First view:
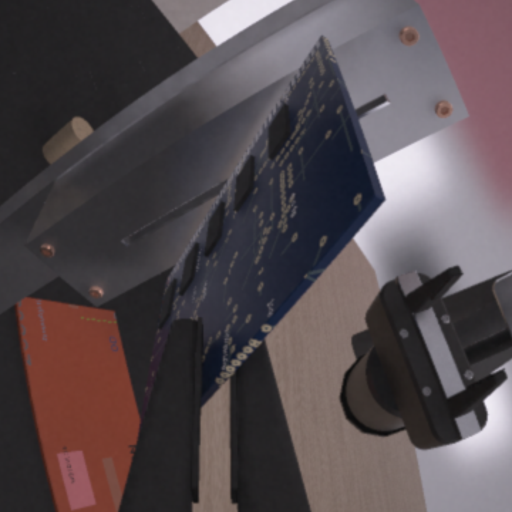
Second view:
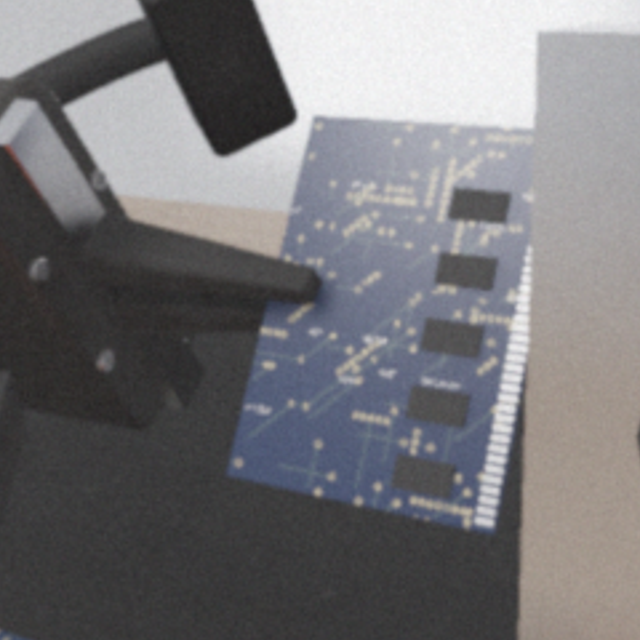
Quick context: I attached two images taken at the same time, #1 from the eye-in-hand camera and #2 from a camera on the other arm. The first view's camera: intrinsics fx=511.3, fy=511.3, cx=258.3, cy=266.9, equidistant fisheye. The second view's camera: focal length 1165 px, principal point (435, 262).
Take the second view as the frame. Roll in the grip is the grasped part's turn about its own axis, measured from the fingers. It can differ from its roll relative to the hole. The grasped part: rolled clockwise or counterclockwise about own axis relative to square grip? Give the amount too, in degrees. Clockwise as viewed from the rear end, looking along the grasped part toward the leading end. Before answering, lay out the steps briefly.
Across its leading end, its midline runs from (495, 524) to (570, 140)
Square in the fingers, that would run from (468, 498) to (588, 183)
So it's rolled about 25° clockwise
So: Clockwise, 25°
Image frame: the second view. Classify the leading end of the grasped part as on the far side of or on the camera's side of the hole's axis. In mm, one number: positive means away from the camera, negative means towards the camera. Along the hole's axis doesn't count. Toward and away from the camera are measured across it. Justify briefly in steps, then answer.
The second view: leading end at (534, 326), hole at (552, 334)
The first view: leading end at (233, 176), hole at (242, 175)
Let g be the gap along the axis, d the offset away from the second view's camera, and s the offset downward in the second view
s ≈ -1.2 mm
In the second view it looks 3.8 mm out along the axis: 0.96 g - 0.29 d = 3.8
In the first view it looks -2.2 mm across the axis (right is positive): -0.8 d - 0.6 s = -2.2
Solving: g = 5.1 mm, d = 3.6 mm
So: 3.6
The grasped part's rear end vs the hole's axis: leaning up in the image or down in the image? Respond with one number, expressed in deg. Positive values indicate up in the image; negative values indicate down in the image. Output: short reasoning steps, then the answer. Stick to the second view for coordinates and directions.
Leading end at (534, 326)
30 mm back along its center line: (399, 307)
If it were straight, that would be at (397, 307)
The difference has a component of 0.6 px up in the image
At about 4.82 px/mm, that's 0.6 / 4.82 = 0.1 mm
Its rear end leans asin(0.1 / 30) = 0° that way
So: 0
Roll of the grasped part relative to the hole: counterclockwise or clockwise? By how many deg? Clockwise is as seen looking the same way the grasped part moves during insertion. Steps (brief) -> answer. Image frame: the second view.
Across its leading end, its midline runs from (495, 524) to (570, 140)
Matched to the hole, that would run from (530, 508) to (538, 128)
So it's rolled about 28° counterclockwise
So: Counterclockwise, 28°
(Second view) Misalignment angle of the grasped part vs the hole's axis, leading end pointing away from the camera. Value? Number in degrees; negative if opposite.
-2
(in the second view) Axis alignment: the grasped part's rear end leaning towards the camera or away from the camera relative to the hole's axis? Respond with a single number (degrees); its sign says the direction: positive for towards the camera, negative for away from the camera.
-2
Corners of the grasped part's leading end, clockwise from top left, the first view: (316, 41), (323, 45), (174, 278), (169, 276)
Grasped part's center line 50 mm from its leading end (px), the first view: (219, 332)
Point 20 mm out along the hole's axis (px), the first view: (241, 224)
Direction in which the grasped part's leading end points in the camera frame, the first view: [0.01, -0.67, 0.74]
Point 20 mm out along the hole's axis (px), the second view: (456, 321)
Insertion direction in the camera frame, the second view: [0.92, 0.11, -0.39]
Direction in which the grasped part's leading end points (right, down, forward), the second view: [0.90, 0.11, -0.42]
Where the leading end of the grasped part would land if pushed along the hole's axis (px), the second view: (558, 329)
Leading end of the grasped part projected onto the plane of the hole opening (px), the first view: (234, 165)
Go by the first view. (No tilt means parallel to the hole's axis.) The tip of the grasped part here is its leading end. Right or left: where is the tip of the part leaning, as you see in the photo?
right
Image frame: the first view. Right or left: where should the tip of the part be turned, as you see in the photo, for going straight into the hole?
left
